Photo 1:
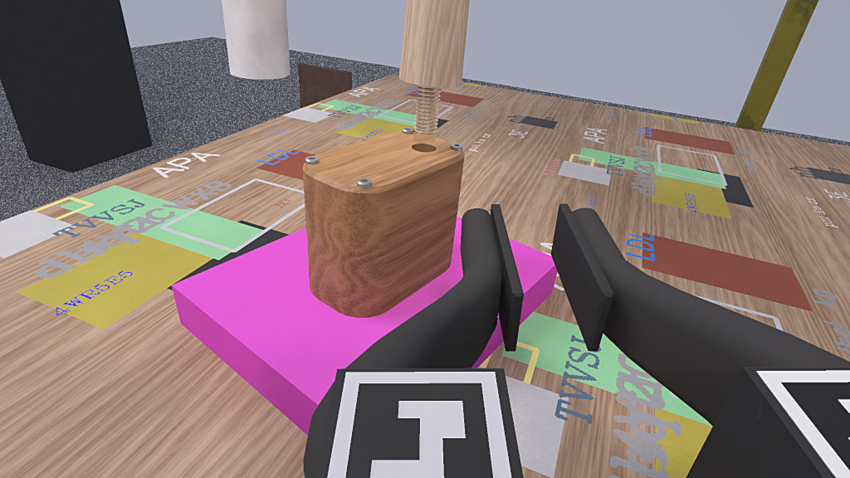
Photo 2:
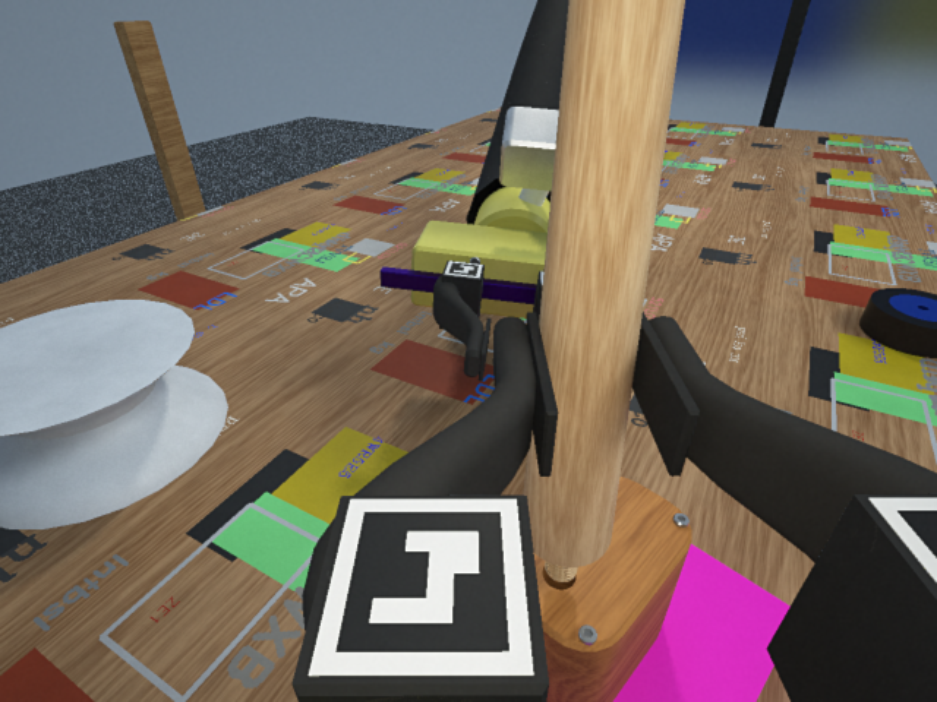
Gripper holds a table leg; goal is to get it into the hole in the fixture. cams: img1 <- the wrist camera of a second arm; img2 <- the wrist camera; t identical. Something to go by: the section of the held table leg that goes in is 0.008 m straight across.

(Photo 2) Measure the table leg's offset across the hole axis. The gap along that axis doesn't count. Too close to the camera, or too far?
Too close.

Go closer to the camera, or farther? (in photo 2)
Farther.

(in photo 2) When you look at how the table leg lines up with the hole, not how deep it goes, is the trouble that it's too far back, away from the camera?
No

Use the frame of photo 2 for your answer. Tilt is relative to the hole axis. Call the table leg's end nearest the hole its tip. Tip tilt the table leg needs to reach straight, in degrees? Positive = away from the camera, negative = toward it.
-3°

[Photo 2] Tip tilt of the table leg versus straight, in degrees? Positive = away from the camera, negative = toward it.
+3°

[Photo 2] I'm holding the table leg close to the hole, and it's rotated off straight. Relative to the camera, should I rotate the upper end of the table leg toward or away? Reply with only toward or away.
away
